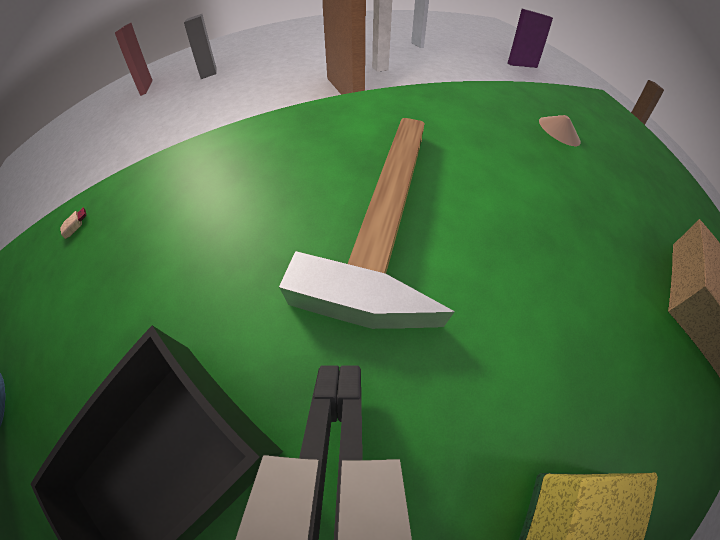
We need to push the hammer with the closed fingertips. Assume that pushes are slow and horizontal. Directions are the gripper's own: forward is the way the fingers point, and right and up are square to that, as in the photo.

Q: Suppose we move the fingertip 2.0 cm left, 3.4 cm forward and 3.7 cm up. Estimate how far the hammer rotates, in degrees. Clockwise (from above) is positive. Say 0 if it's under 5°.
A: 19

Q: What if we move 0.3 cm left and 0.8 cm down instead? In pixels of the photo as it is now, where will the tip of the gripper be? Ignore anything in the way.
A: [334, 391]

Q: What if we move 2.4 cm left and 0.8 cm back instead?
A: [285, 385]

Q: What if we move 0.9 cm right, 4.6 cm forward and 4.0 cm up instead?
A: [359, 270]
